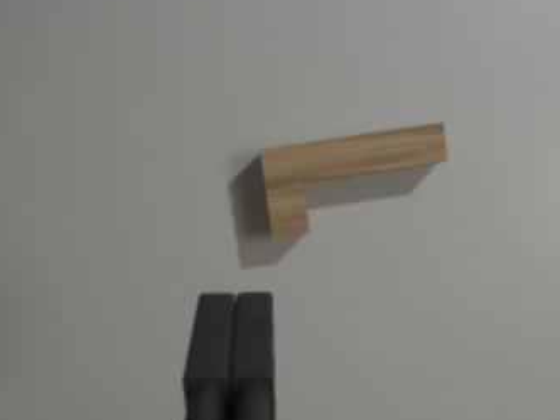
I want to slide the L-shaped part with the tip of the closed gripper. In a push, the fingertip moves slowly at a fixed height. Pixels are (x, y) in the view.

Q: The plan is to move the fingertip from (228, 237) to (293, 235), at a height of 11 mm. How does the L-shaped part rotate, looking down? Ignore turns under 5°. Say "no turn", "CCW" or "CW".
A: CCW
